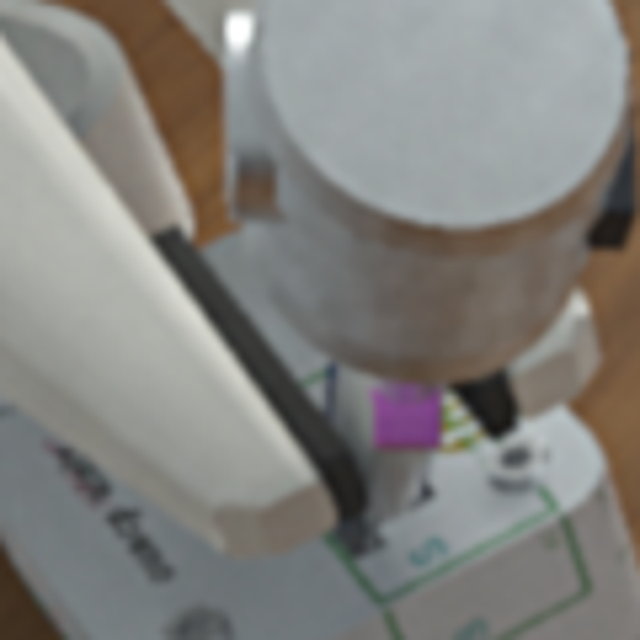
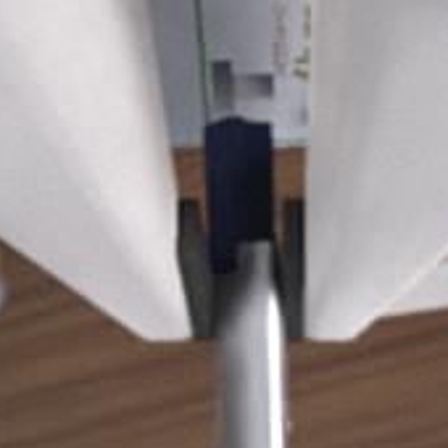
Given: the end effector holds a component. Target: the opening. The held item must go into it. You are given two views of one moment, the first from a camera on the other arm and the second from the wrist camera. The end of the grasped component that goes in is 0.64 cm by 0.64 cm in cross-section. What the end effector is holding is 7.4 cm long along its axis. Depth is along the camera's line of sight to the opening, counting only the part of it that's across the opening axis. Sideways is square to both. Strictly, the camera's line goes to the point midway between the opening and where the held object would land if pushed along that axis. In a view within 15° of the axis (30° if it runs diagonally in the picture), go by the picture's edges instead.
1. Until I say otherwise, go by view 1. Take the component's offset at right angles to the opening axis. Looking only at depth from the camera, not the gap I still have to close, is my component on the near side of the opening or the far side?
It's on the near side.
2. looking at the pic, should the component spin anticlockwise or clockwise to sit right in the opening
anticlockwise
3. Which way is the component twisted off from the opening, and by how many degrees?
Clockwise, 29°
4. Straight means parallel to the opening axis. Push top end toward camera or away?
away
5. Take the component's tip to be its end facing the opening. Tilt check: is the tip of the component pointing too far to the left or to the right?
left
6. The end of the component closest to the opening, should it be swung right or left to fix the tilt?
It should be swung right.
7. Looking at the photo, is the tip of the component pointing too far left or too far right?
It's pointing too far left.
